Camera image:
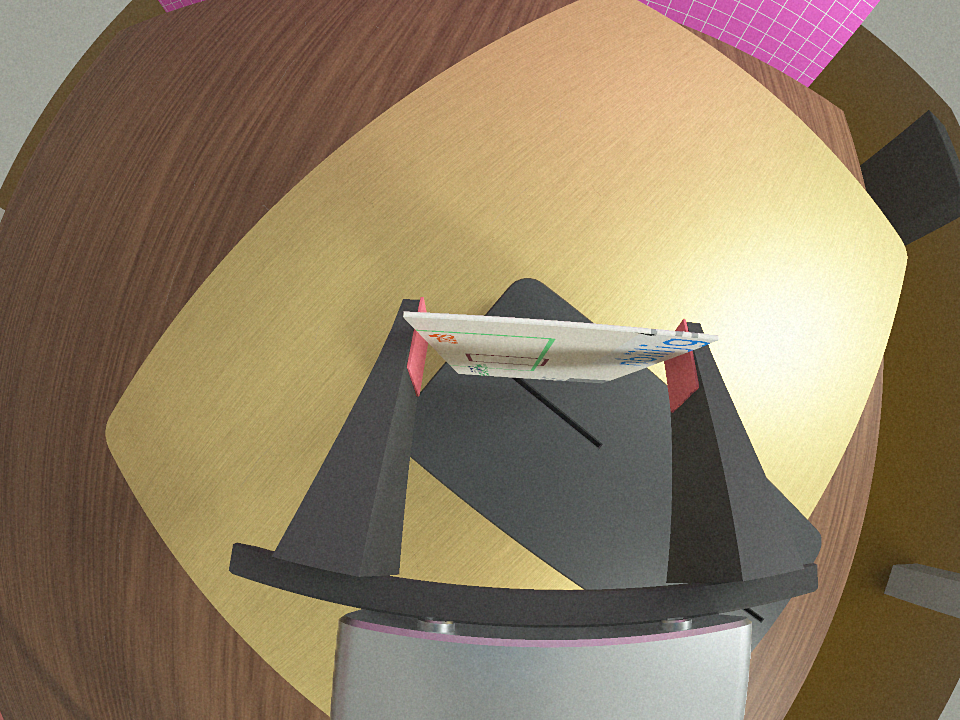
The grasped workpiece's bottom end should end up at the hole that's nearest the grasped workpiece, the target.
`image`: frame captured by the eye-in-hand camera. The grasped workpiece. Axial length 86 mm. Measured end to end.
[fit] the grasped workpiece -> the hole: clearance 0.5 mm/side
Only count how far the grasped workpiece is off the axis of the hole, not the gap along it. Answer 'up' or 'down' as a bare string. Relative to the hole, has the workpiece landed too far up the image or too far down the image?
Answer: up

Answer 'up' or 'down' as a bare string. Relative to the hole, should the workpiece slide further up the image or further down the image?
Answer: down

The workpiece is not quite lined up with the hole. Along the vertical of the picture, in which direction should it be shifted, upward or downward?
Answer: Downward

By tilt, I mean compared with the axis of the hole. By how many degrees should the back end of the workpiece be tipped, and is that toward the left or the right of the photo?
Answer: 2.6°, toward the right.

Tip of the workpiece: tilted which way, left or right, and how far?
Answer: 2.6° to the right

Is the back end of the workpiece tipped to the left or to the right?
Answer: left

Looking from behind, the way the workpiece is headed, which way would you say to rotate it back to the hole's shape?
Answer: Clockwise.

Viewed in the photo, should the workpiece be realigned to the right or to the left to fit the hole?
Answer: Right

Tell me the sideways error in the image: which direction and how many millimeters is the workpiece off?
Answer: Left, 7.5 mm

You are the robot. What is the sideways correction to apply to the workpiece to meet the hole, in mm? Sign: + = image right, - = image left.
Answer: +7.5 mm
